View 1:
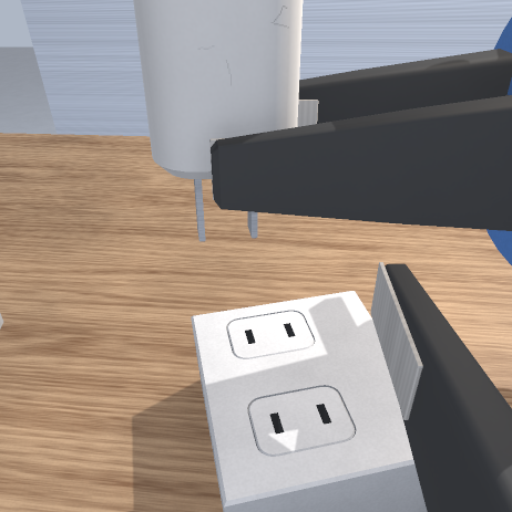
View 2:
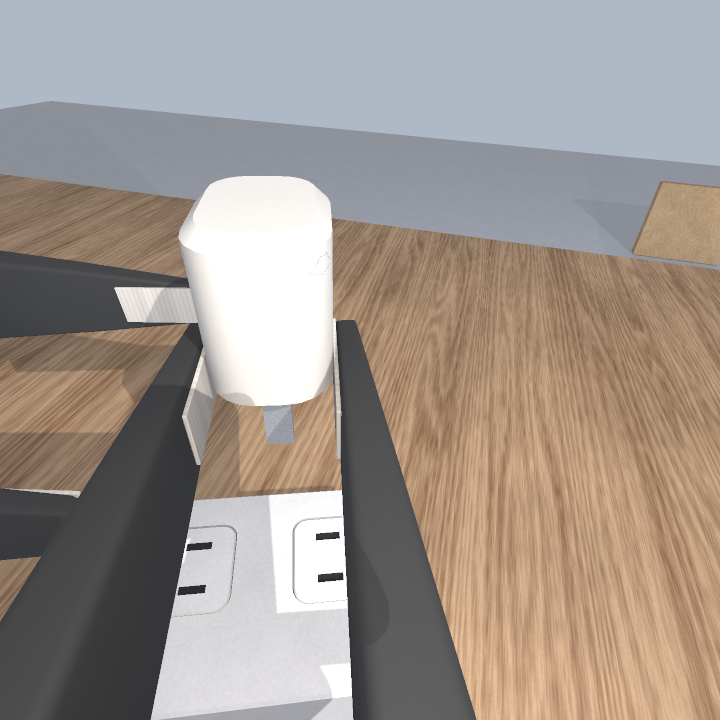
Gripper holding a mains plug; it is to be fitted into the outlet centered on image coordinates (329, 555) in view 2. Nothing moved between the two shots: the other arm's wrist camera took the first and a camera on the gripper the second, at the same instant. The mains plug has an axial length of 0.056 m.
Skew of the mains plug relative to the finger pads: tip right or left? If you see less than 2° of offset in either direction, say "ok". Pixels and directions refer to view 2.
ok
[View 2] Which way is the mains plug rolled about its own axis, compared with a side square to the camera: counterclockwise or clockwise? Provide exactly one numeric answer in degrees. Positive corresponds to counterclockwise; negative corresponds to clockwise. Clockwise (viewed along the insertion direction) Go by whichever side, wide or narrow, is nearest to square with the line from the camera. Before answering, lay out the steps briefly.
Across its tip, its midline runs from [270, 422] to [295, 421]
Square to the camera, that would run from [270, 424] to [295, 420]
So it's rolled about 8° clockwise
Answer: -8
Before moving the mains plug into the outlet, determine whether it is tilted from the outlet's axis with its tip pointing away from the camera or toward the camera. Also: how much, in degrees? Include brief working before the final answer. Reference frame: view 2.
Tip at [282, 422]
50 mm back along its center line: [262, 232]
If it were straight, that would be at [267, 227]
The difference has a component of 4.9 px toward the camera
At about 2.02 px/mm, that's 4.9 / 2.02 = 2.4 mm
Its tail end leans asin(2.4 / 50) = 3° that way, so its tip points away from the camera
Answer: away, 3°
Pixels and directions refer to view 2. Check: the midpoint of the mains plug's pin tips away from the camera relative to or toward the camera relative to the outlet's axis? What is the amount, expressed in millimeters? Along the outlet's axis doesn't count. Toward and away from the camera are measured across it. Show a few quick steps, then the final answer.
View 2: tip at [282, 422], outlet at [329, 555]
View 1: tip at [227, 234], outlet at [269, 333]
Let g be the gap along the axis, d the offset away from view 2's camera, and s the offset to the right in view 2
s ≈ -10.9 mm
In view 2 it looks 30.9 mm out along the axis: 0.51 g + 0.86 d + 0.06 s = 30.9
In view 1 it looks 25.1 mm out along the axis: 0.78 g - 0.12 d + 0.61 s = 25.1
Solving: g = 42.5 mm, d = 11.5 mm
Answer: away, 11.5 mm
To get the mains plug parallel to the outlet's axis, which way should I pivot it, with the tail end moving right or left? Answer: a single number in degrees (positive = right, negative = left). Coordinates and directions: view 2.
1
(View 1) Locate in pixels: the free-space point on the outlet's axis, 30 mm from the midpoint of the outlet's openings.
[265, 250]
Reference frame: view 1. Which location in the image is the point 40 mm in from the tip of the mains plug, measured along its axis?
[220, 60]
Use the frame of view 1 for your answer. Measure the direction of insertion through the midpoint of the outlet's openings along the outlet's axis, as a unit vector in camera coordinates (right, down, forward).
[0.02, 0.81, 0.59]
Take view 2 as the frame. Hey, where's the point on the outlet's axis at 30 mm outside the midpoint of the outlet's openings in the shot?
[329, 489]
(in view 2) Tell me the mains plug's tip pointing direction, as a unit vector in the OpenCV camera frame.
[-0.03, 0.77, 0.63]
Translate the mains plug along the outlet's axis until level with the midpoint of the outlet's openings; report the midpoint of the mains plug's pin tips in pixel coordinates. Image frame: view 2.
[290, 523]
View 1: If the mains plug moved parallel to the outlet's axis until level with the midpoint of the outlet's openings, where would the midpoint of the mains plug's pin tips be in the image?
[239, 362]
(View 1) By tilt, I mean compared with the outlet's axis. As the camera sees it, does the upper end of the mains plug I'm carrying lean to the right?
Yes
